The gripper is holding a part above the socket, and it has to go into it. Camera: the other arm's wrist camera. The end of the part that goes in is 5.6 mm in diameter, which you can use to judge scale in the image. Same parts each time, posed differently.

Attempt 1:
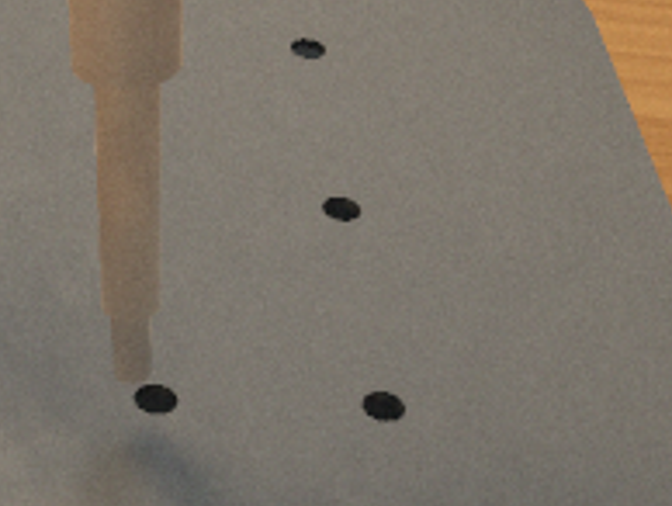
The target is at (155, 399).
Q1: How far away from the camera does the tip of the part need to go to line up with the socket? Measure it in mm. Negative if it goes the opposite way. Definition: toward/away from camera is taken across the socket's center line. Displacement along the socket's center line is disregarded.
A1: 4.6
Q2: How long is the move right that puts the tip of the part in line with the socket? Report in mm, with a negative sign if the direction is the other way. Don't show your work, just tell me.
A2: 3.8
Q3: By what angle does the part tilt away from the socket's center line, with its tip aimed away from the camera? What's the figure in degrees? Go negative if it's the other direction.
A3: -6
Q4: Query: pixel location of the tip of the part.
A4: (132, 372)

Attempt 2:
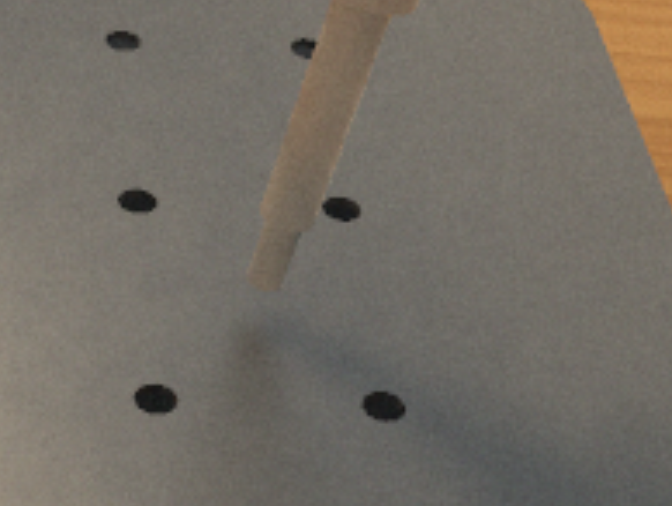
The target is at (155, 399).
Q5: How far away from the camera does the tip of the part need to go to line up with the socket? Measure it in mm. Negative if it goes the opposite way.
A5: -23.2
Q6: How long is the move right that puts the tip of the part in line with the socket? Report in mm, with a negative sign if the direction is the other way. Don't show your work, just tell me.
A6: -12.4
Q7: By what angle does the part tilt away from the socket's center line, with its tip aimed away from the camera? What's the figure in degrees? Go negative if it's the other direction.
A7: -9
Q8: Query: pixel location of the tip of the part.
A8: (263, 281)

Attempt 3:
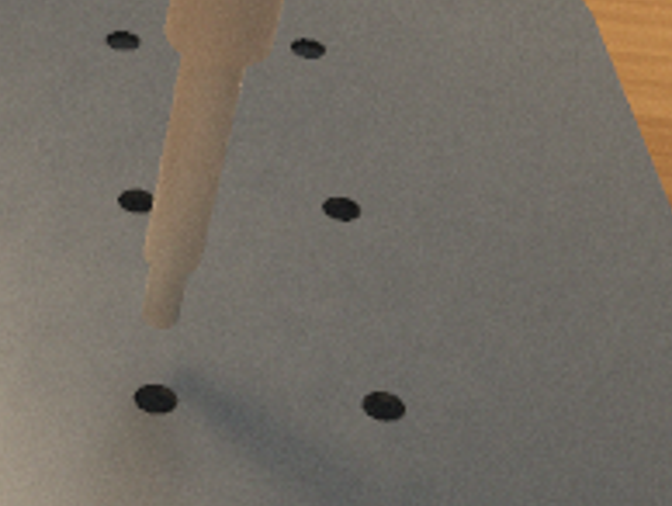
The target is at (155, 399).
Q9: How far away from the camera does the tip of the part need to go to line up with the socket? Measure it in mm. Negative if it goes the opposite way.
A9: -9.0
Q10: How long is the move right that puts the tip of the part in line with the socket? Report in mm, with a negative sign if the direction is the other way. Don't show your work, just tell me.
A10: 1.3
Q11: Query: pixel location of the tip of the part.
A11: (159, 316)

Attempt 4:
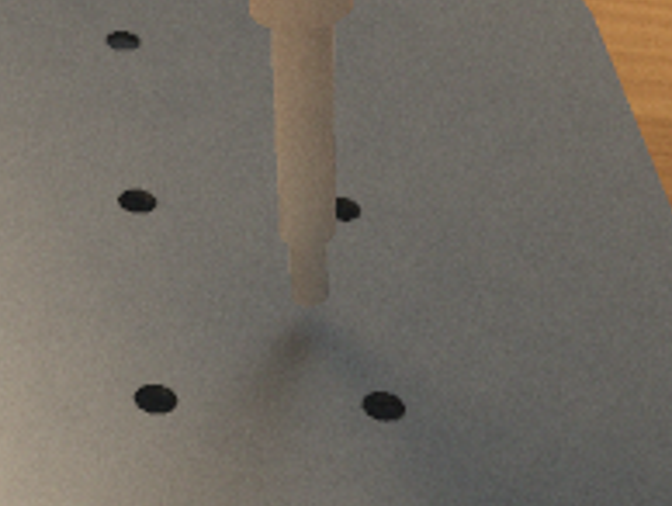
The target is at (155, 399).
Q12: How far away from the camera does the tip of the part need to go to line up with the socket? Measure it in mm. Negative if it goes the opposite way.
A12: -23.7
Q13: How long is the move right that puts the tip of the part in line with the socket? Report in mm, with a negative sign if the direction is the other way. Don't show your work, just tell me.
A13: -19.2
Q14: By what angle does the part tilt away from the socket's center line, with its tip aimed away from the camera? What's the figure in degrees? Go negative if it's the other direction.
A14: -4
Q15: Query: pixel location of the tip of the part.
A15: (309, 296)

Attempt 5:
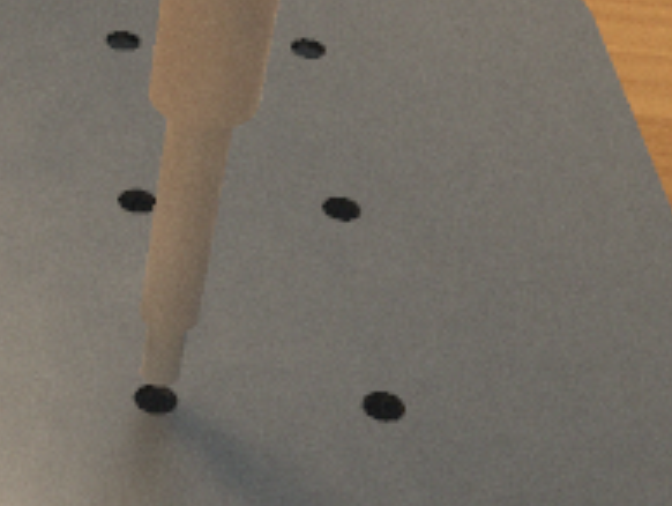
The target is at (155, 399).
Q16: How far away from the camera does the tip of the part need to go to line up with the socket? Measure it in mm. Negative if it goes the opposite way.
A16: 0.0
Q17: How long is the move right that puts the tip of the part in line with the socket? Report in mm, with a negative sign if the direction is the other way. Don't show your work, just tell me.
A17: 0.0
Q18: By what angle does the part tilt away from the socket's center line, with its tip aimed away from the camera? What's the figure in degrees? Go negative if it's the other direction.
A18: 0
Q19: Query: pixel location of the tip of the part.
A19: (159, 374)

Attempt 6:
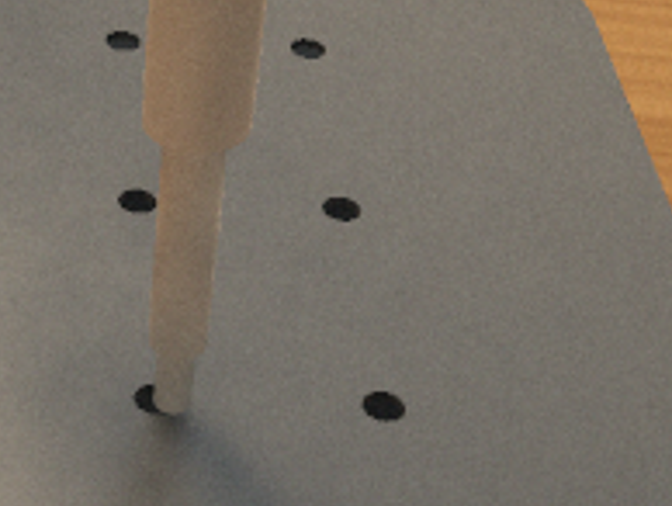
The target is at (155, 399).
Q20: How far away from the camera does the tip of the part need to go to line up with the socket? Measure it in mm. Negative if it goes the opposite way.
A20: 1.9
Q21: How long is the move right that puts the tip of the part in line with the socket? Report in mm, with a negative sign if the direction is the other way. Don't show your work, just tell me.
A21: -2.4
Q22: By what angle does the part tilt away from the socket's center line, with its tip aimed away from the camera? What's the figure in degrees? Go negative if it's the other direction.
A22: -1
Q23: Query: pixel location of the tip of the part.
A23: (172, 401)

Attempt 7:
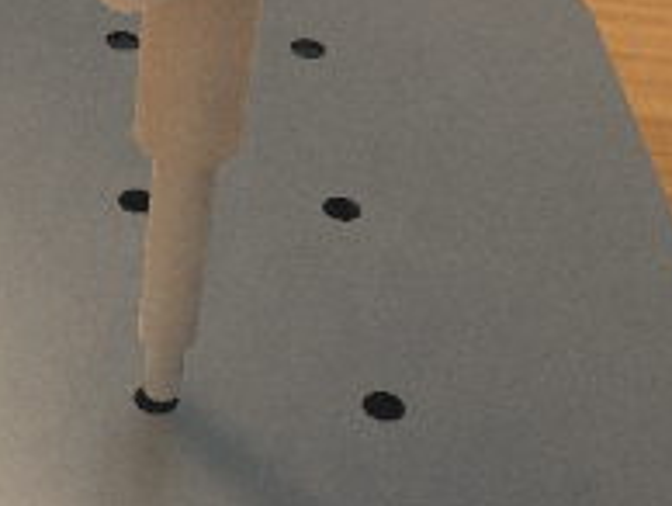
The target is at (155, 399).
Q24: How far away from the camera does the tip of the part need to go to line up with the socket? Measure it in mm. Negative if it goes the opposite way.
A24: -1.5
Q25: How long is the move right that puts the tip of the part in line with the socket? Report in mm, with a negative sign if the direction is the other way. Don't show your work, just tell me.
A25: -0.6
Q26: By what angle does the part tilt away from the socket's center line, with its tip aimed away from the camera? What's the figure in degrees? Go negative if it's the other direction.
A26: 4
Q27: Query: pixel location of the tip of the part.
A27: (161, 388)
